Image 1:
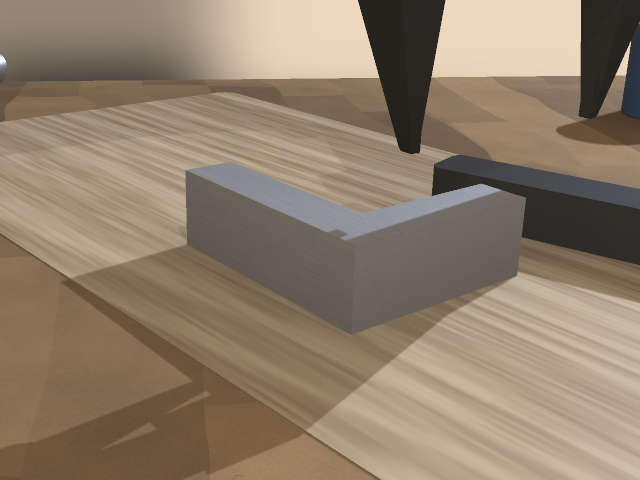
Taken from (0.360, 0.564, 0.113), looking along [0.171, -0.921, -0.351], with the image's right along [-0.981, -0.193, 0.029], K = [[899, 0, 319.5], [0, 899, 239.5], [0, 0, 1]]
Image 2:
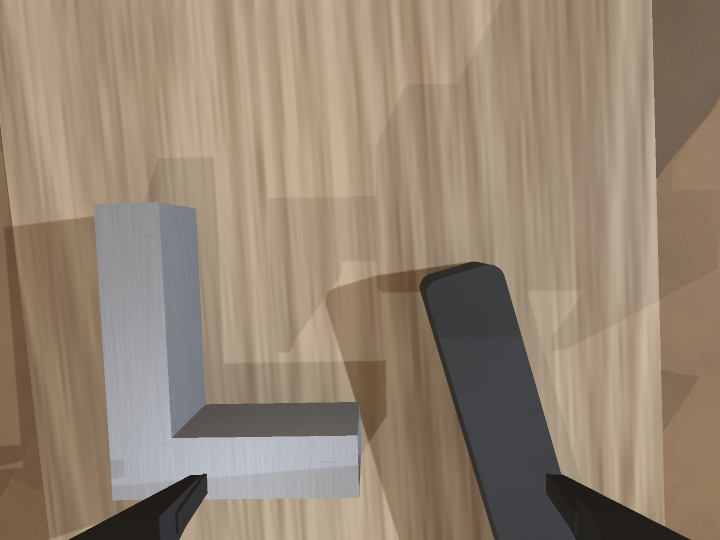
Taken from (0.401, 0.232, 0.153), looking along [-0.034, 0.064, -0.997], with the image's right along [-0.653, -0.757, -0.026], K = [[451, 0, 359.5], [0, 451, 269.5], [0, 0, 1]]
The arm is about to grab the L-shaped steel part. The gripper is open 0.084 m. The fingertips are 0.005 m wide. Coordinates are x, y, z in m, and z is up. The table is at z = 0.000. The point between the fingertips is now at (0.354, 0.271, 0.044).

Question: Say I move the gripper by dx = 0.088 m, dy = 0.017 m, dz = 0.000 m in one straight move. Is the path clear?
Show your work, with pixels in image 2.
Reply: Path of the gripper's tip: (374, 483) to (85, 258)
Height above the table: 0.044 m to 0.044 m
Nothing is in the way.
Answer: Yes

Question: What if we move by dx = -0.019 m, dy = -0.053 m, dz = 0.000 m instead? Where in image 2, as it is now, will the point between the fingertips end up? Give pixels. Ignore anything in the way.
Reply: (593, 405)

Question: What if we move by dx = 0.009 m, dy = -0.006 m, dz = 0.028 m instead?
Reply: (367, 508)

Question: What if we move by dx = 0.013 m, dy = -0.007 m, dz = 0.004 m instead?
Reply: (364, 433)

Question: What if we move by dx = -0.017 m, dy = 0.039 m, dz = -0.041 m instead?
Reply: (321, 526)

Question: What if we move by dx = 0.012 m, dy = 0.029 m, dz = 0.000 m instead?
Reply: (256, 518)
